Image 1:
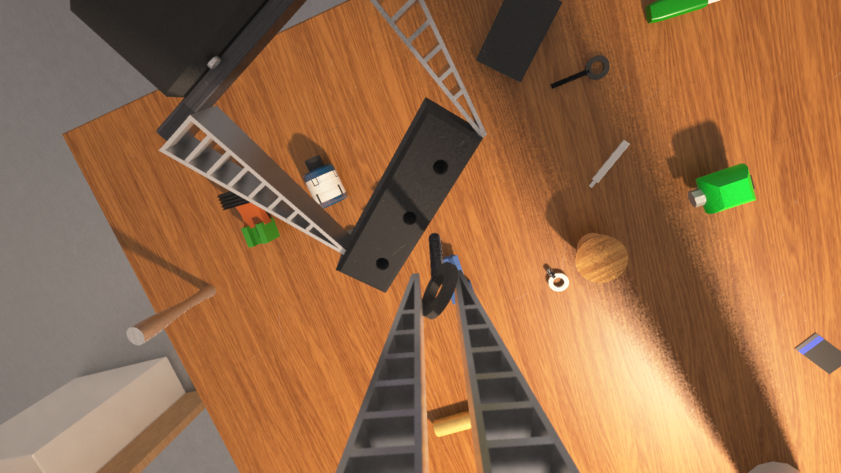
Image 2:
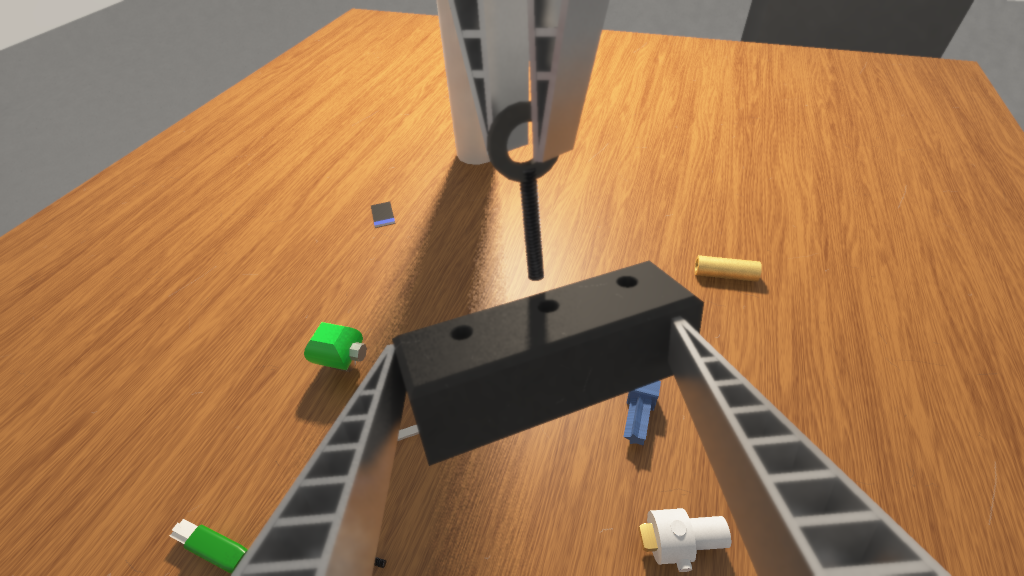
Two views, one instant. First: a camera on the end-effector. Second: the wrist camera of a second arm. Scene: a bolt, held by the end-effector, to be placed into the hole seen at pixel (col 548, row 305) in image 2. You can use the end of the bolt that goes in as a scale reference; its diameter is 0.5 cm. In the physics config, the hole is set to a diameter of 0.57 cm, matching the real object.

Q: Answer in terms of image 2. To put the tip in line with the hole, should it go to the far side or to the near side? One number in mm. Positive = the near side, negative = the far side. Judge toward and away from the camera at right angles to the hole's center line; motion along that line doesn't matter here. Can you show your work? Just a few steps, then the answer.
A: Image 2: tip at [536, 277], hole at [548, 305]
Image 1: tip at [434, 237], hole at [409, 218]
Let g be the gap along the axis, d the offset away from image 2's camera, and s the offset to the right in image 2
s ≈ -2.8 mm
In image 2 it looks 8.8 mm out along the axis: 0.81 g + 0.58 d + 0.01 s = 8.8
In image 1 it looks 10.8 mm across the axis (right is positive): 0.67 d - 0.74 s = 10.8
Solving: g = 1.6 mm, d = 13.0 mm
Final answer: 13.0
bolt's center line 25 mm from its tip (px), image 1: [437, 267]
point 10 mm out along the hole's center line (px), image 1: [409, 228]
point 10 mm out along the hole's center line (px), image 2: [546, 275]
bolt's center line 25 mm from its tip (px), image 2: [529, 198]
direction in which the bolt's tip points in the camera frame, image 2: [0.10, 0.83, 0.55]
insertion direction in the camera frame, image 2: [0.10, 0.83, 0.55]
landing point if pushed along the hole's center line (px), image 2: [536, 281]
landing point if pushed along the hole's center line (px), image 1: [434, 236]
